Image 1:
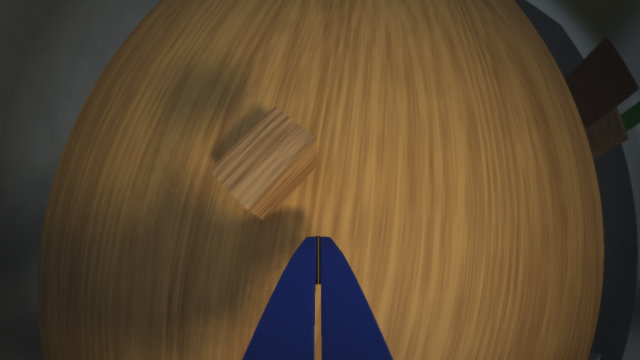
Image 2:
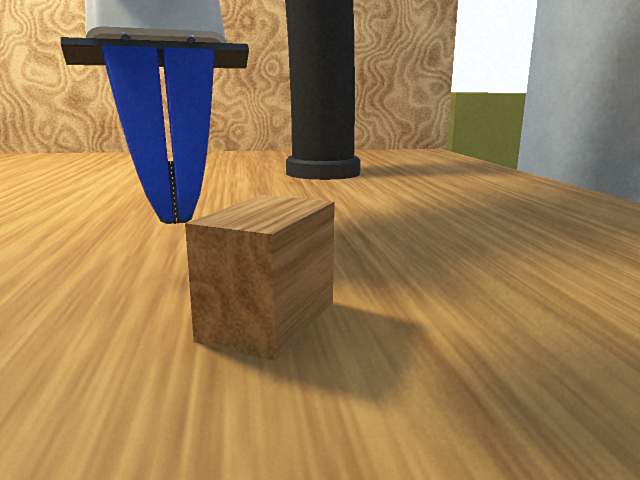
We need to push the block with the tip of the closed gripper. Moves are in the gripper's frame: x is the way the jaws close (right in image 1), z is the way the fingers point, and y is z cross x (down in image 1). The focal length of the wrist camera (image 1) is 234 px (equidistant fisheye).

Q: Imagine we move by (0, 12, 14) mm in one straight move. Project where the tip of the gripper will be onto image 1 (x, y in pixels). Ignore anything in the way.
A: (318, 240)

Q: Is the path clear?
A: Yes
